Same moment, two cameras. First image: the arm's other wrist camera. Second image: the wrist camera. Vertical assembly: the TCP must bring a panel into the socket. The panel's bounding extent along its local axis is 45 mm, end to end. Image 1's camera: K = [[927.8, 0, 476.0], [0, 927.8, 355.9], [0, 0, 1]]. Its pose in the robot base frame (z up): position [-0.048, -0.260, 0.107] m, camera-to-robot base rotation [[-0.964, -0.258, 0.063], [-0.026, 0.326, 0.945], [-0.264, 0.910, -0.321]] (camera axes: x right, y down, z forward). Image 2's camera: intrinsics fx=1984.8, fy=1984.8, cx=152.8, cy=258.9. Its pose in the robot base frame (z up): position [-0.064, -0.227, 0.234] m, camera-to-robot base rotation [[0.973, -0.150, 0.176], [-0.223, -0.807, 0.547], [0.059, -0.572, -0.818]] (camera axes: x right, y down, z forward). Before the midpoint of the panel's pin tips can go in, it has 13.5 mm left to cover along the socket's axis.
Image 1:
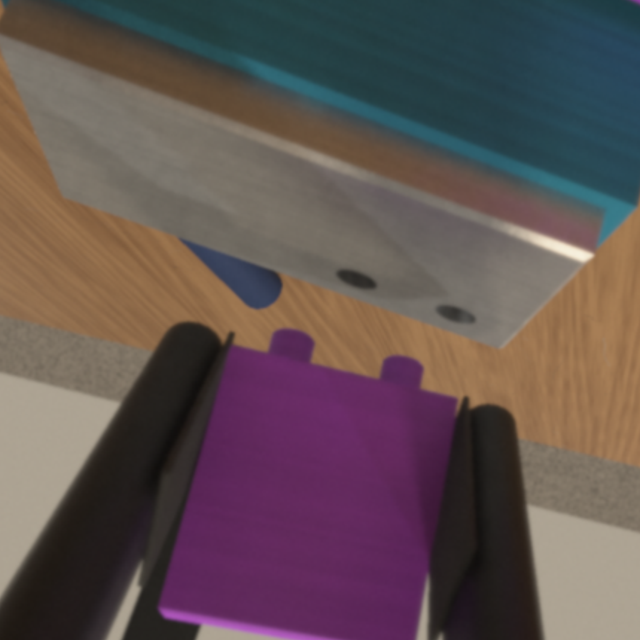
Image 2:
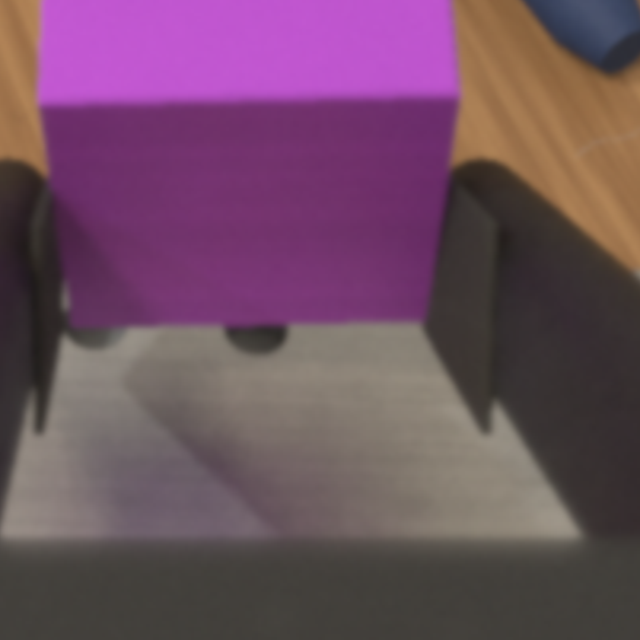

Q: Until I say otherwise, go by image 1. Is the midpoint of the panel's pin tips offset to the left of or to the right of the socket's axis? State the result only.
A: Left
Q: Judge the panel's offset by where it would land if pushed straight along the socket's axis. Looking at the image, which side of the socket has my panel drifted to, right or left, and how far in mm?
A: Left, 6.1 mm
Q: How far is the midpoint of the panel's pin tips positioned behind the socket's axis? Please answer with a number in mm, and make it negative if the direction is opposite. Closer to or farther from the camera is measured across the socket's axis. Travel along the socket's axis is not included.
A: -5.5
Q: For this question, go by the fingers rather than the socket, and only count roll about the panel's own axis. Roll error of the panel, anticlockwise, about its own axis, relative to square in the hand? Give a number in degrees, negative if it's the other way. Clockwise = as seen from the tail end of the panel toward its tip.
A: 0
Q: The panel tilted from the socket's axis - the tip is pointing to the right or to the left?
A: Left
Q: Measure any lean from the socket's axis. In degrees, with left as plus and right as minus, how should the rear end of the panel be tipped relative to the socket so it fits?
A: +6°
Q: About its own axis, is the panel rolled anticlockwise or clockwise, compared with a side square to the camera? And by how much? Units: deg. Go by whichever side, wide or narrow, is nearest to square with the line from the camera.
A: 3° clockwise
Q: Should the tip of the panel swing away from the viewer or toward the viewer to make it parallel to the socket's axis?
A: Toward
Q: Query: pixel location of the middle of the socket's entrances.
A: (406, 297)
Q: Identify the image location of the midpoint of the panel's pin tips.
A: (350, 348)
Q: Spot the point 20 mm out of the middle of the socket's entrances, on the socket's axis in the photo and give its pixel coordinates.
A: (371, 406)
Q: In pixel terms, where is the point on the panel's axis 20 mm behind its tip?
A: (322, 469)
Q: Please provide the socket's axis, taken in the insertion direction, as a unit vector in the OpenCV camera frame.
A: [0.26, -0.91, 0.32]
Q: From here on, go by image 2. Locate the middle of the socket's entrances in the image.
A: (175, 325)
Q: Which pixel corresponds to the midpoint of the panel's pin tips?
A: (246, 298)
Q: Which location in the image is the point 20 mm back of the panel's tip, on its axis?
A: (246, 192)
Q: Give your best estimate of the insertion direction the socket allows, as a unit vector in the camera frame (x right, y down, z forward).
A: [-0.06, 0.57, 0.82]
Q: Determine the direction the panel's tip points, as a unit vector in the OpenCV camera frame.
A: [0.04, 0.52, 0.85]
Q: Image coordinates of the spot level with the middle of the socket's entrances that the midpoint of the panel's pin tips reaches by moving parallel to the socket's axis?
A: (234, 367)
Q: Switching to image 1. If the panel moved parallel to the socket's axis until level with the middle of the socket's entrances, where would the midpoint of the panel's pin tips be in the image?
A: (375, 274)
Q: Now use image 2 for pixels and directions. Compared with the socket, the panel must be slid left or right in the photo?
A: Left
